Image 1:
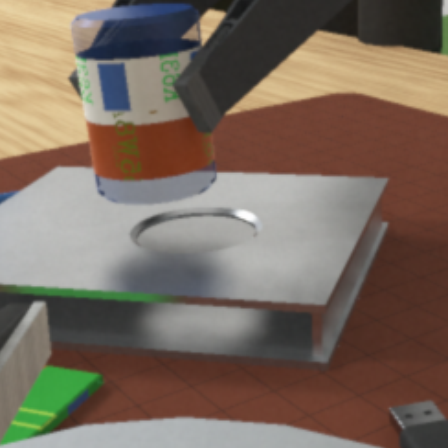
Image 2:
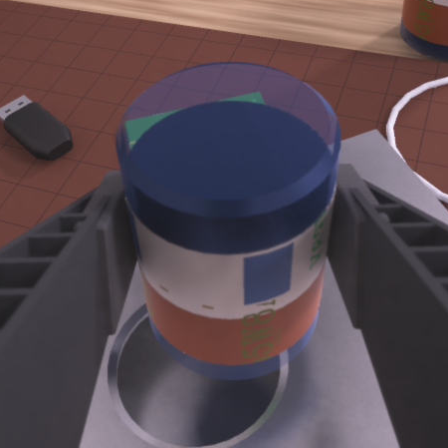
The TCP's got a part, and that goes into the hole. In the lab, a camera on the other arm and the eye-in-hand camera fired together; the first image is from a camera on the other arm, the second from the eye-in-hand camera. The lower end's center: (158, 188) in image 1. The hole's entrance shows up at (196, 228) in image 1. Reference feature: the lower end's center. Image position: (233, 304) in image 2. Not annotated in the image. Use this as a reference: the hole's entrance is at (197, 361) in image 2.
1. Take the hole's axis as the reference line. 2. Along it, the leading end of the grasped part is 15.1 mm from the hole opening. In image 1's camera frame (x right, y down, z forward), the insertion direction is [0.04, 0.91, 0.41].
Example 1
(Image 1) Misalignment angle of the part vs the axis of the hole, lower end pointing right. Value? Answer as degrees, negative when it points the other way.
2

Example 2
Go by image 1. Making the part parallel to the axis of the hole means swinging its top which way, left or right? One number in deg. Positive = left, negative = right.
-2

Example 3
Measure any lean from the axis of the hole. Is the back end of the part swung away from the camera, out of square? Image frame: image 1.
Yes

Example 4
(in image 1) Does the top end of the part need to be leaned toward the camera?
Yes

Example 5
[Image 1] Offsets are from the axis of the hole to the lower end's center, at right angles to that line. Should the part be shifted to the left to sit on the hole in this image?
No

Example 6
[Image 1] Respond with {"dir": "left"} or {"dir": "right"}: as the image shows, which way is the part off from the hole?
{"dir": "left"}

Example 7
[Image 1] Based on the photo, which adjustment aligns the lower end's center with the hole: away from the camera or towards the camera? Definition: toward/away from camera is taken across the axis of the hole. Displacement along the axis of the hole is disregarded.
Towards
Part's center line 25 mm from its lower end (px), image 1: (148, 116)
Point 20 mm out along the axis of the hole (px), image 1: (191, 173)
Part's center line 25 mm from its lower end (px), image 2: (231, 240)
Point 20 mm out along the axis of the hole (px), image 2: (188, 318)
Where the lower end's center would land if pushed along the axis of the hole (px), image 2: (236, 337)
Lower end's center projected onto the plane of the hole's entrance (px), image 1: (162, 229)

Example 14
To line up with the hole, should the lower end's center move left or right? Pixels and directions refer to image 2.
Left

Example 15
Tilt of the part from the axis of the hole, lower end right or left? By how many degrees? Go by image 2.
2 deg left
